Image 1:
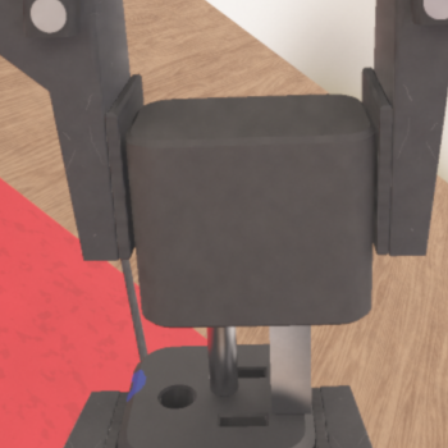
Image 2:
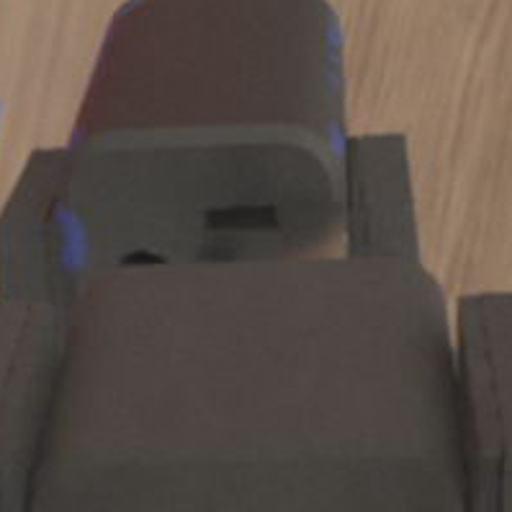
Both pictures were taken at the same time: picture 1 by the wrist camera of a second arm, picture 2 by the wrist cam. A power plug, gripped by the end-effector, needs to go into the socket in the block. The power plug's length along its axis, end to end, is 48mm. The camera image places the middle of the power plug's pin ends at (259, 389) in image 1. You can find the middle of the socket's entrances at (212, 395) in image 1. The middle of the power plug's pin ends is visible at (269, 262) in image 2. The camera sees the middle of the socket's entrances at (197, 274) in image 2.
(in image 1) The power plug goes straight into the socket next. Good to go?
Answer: Not yet. Move the power plug 7.9 mm left and 0.9 mm to the near side. Then slide it straight in.
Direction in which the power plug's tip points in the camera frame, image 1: [0.04, 0.94, 0.35]
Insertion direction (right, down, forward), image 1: [0.04, 0.94, 0.35]
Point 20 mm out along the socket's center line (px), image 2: (182, 382)
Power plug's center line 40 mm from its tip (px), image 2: (254, 506)
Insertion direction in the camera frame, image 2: [0.03, -0.29, 0.96]
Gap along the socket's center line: 0.1 mm
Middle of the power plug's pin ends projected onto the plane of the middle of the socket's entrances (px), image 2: (269, 261)
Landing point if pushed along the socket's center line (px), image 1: (259, 390)
